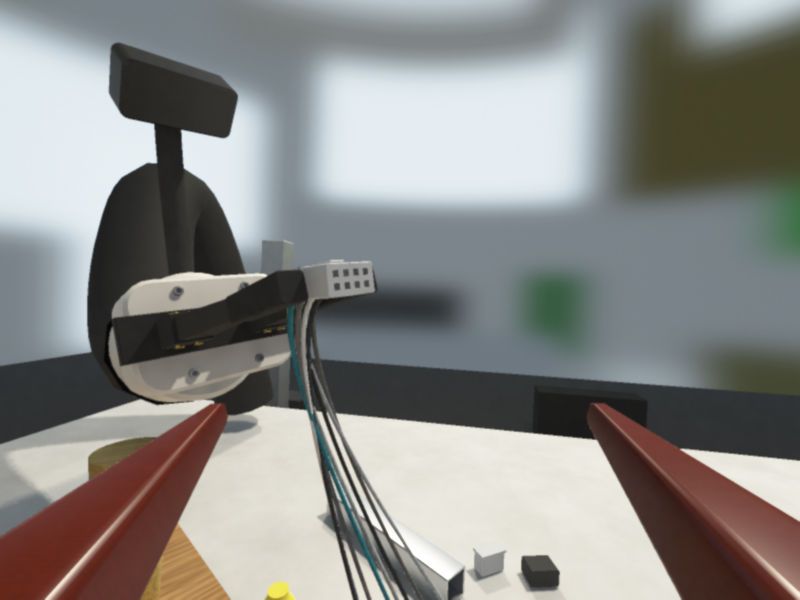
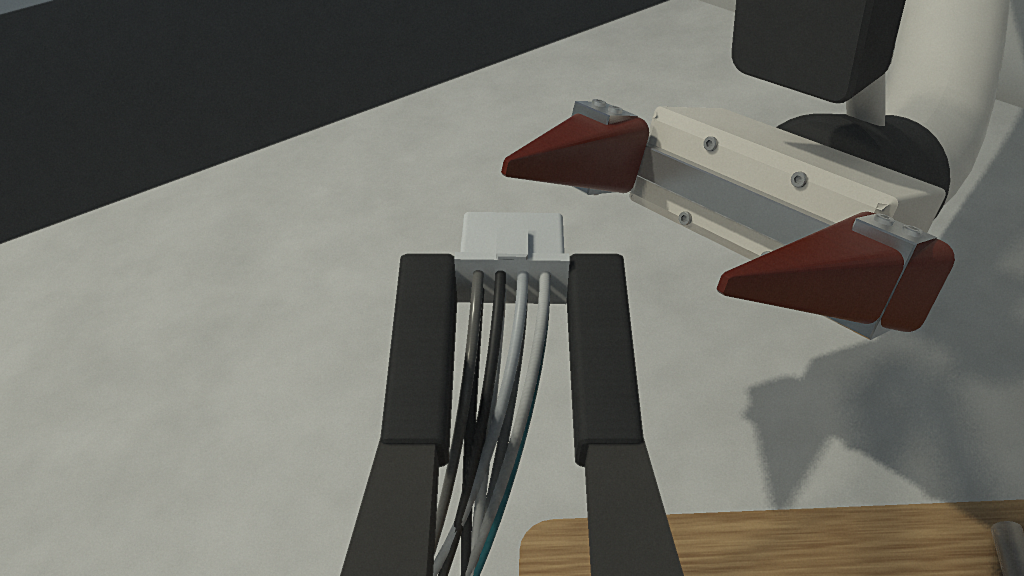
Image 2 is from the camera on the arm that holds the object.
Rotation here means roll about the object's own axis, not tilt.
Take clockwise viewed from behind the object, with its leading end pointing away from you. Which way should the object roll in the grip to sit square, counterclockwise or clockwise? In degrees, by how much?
0°
